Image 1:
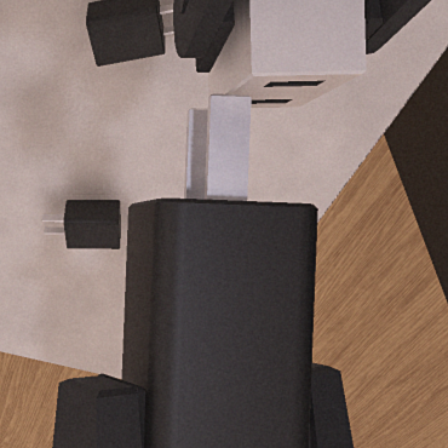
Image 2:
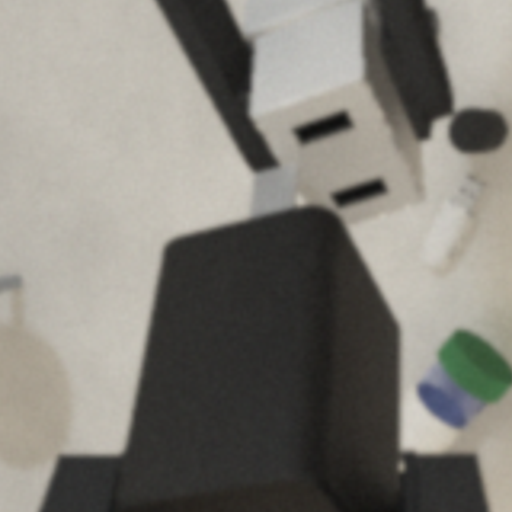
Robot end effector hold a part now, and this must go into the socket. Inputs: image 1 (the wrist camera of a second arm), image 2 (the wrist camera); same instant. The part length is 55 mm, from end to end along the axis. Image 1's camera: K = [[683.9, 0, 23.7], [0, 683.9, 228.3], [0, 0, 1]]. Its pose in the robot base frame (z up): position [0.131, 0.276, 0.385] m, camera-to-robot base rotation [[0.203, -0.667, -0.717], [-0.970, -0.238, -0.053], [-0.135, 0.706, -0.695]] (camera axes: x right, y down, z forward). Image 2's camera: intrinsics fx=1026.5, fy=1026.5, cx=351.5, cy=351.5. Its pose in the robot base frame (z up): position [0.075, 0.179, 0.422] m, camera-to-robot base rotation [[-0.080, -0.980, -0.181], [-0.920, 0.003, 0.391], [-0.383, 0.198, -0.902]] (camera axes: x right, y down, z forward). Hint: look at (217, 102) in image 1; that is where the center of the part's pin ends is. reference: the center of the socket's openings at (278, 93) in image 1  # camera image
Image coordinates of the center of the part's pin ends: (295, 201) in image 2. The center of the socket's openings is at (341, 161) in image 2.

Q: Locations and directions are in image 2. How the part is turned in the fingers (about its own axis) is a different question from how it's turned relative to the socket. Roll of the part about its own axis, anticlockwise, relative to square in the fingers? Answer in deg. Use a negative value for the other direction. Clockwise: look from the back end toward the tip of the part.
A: 21
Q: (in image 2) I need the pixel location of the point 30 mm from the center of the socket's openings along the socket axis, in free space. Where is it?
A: (342, 325)
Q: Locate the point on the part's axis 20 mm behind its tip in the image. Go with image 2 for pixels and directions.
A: (285, 309)
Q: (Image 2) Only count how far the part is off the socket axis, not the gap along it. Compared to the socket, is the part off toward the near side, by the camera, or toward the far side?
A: Toward the far side, 7.1 mm.
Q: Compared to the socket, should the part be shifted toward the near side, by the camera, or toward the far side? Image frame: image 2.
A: Toward the near side, 7.1 mm.
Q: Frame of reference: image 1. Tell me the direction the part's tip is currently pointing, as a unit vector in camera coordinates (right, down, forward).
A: [0.04, -1.00, 0.00]
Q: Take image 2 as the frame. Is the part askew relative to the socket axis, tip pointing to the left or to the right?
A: Right
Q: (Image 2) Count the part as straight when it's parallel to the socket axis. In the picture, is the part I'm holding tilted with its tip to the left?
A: No
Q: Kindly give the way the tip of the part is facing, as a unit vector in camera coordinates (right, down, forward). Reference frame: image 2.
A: [0.03, -0.80, 0.60]
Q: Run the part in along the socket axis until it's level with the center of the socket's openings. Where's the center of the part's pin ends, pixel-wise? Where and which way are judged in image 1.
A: (217, 99)
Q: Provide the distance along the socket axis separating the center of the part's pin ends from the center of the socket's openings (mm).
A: 0.5
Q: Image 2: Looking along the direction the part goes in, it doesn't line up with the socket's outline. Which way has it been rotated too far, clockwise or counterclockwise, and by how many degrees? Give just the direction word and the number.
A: clockwise 2
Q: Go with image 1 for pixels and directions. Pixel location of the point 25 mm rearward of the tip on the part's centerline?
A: (211, 252)
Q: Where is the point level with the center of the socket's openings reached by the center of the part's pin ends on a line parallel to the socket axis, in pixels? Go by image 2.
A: (295, 198)
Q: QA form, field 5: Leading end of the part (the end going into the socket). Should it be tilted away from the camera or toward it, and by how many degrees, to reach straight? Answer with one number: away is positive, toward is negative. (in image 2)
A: 3°
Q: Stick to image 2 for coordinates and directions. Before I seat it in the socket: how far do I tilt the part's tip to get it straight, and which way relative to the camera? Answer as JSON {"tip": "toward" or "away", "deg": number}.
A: {"tip": "away", "deg": 3}
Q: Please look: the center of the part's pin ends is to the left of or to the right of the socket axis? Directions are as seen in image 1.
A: Left
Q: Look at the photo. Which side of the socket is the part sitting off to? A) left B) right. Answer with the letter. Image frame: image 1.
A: A
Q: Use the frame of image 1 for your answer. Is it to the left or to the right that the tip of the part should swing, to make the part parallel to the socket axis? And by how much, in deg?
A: 4 degrees left
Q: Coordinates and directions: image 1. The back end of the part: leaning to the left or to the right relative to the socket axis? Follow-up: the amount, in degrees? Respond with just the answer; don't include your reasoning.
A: 4 degrees left
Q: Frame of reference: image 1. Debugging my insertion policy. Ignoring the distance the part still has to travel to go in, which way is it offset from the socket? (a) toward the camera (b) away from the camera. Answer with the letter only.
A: b
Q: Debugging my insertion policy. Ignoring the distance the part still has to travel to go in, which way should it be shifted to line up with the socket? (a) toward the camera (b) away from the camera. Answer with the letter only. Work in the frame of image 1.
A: a
